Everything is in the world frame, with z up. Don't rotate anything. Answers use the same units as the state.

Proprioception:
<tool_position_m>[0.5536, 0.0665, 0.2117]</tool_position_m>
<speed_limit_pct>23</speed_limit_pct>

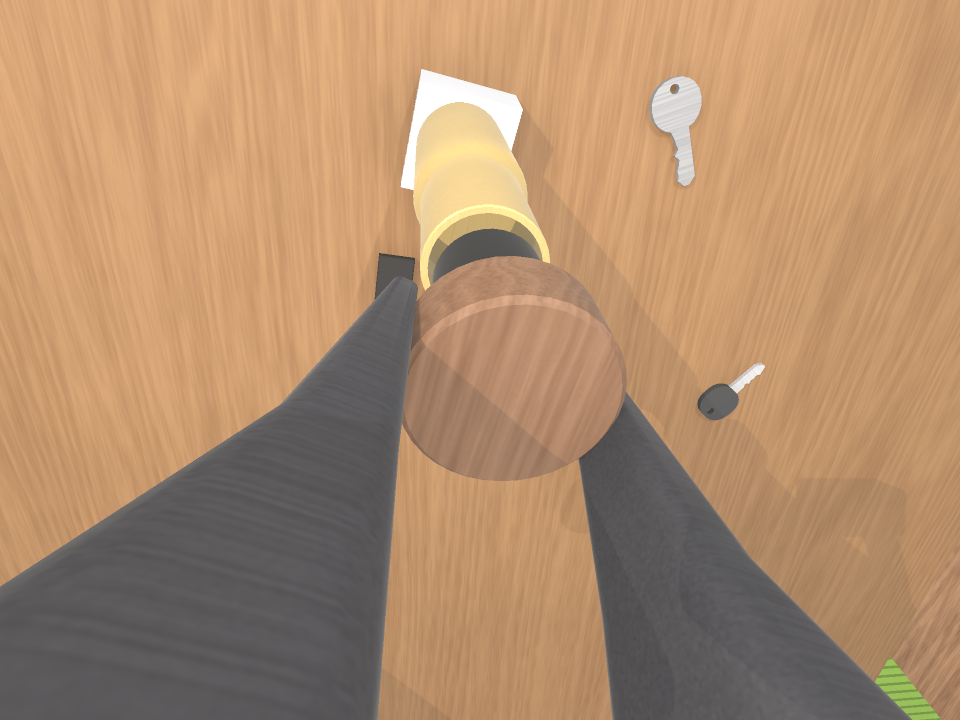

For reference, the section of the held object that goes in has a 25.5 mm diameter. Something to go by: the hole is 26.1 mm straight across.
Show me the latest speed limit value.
23%

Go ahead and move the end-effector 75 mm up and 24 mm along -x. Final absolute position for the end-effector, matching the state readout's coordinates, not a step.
[0.5296, 0.0665, 0.2867]
